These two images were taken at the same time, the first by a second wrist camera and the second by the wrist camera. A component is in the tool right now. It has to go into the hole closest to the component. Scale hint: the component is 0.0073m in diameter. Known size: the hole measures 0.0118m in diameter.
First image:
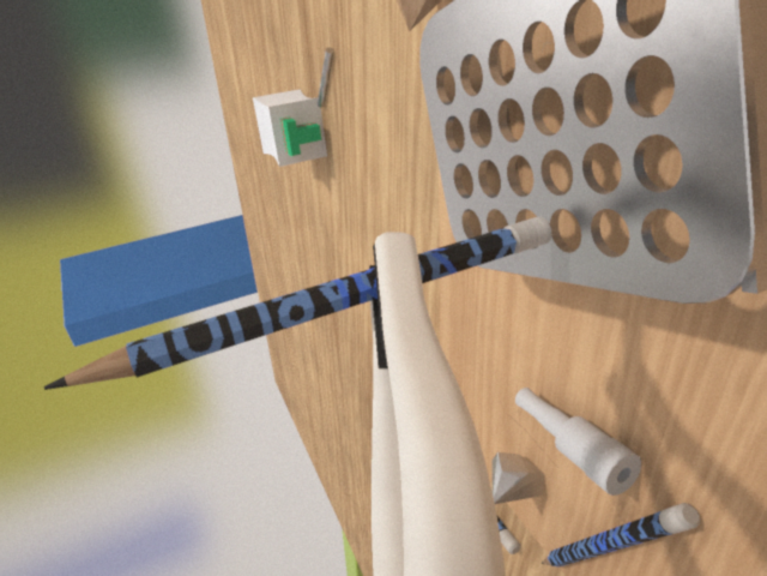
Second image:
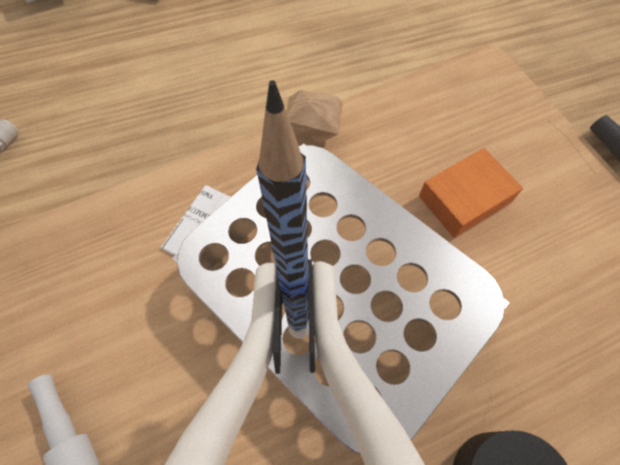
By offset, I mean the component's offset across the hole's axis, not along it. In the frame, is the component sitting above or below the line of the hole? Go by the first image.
Above
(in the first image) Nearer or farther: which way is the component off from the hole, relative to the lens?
Farther
